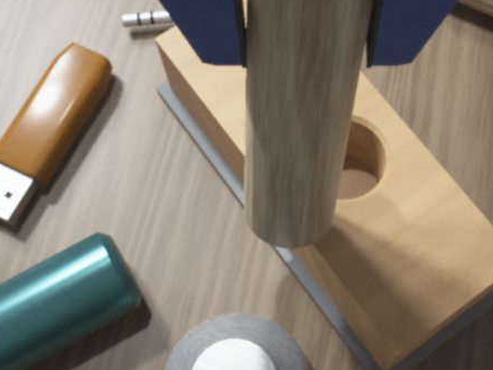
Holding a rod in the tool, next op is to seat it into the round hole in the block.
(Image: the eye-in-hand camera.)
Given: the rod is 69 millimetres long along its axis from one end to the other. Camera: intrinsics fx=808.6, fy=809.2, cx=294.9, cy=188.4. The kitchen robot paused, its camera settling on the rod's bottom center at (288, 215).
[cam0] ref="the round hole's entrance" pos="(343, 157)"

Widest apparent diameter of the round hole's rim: 86 px
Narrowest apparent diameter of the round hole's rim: 79 px
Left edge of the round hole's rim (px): (300, 154)
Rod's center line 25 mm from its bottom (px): (296, 138)
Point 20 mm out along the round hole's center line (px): (349, 118)
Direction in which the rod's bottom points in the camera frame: [-0.06, 0.57, 0.82]
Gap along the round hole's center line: 7.8 mm
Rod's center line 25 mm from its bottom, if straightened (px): (287, 169)
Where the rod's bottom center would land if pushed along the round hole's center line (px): (288, 226)
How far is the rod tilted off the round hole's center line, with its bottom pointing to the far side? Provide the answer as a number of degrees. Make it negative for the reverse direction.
-15
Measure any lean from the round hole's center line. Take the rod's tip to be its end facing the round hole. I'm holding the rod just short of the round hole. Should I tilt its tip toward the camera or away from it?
Away from the camera.
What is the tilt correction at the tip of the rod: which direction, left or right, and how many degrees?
Right, 2°
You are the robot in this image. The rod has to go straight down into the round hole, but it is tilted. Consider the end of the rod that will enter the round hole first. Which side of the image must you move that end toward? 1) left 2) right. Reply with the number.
2
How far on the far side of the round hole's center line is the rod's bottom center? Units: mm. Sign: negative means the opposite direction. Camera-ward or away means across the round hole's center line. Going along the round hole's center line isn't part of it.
-16.8
